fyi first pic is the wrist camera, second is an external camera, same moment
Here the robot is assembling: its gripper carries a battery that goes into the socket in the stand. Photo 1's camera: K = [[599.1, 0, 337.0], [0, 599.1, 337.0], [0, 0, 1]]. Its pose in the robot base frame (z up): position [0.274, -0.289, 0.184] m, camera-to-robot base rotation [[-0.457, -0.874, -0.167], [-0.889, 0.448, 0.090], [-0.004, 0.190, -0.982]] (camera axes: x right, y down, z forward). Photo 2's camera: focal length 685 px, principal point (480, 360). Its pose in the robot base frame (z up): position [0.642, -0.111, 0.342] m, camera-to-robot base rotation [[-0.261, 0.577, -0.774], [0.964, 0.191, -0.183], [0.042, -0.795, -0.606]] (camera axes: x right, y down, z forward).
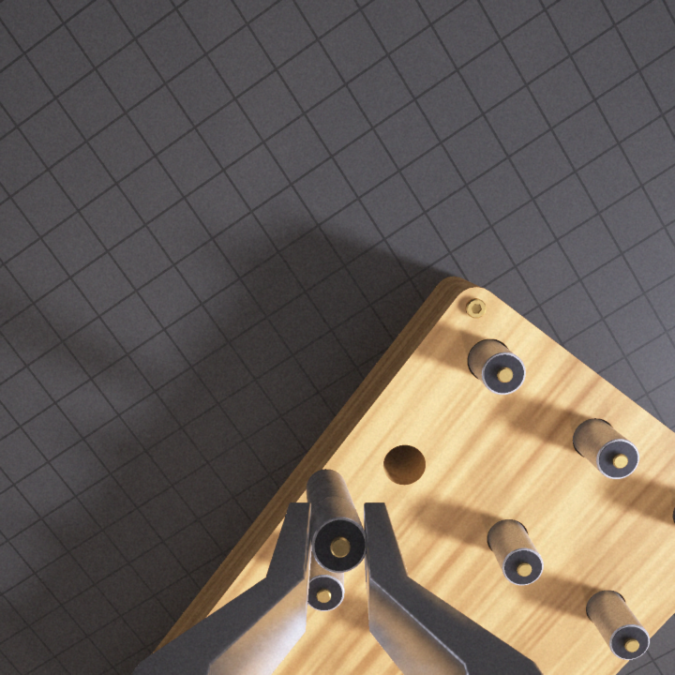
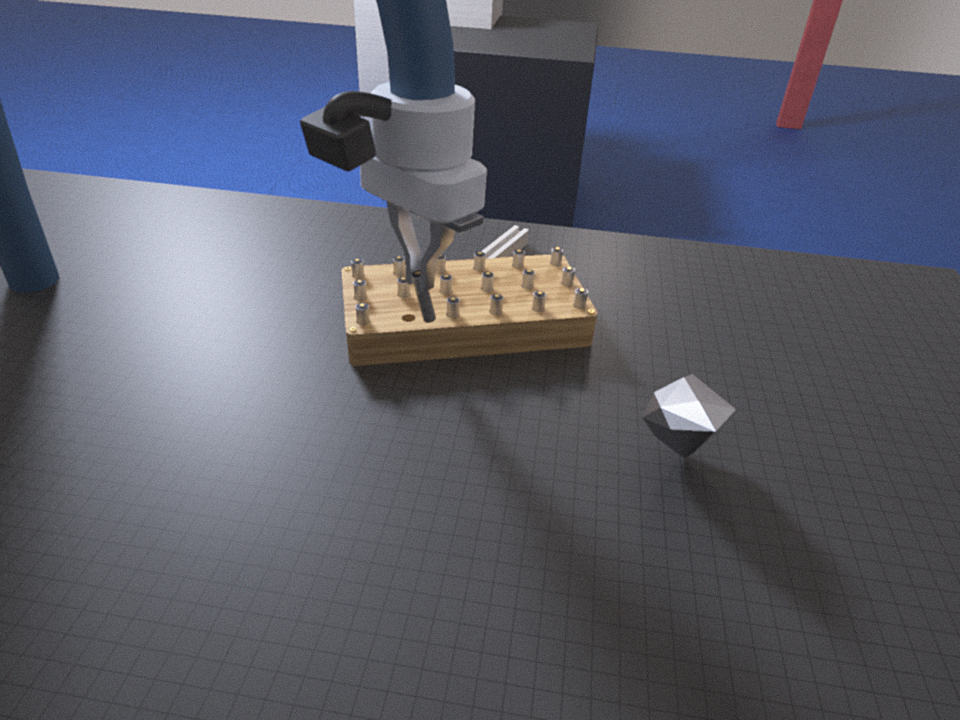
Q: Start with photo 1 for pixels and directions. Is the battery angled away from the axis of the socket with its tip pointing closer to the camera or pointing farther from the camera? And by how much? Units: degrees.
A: farther, 11°
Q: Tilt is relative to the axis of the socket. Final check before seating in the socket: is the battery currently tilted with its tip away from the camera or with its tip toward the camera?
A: It is tilted with its tip 11° away from the camera.
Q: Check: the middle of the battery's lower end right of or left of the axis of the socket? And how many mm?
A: left, 21 mm
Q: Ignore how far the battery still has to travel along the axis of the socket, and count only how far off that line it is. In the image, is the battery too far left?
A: Yes
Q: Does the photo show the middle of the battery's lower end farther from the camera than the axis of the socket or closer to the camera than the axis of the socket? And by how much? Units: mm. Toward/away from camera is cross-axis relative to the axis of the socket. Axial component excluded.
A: farther, 1 mm
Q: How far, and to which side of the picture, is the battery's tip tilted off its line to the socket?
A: 6° to the left
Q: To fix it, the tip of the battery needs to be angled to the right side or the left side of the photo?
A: It needs to be angled to the right side.
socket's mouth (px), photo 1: (404, 465)
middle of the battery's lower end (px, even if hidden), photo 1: (326, 488)
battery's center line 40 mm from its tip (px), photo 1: (338, 538)
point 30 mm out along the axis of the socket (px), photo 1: (418, 519)
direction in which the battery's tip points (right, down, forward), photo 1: [-0.08, 0.01, 1.00]
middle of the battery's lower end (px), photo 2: (429, 319)
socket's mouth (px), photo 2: (408, 318)
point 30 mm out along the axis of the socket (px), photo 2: (407, 286)
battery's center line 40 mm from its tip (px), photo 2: (418, 278)
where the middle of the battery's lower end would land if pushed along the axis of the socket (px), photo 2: (429, 326)
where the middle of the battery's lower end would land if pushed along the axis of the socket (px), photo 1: (326, 476)
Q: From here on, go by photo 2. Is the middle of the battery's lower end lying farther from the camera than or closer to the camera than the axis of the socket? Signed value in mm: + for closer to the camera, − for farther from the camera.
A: 13
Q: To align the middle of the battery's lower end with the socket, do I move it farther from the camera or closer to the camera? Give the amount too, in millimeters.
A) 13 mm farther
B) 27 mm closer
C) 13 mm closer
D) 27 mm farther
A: A
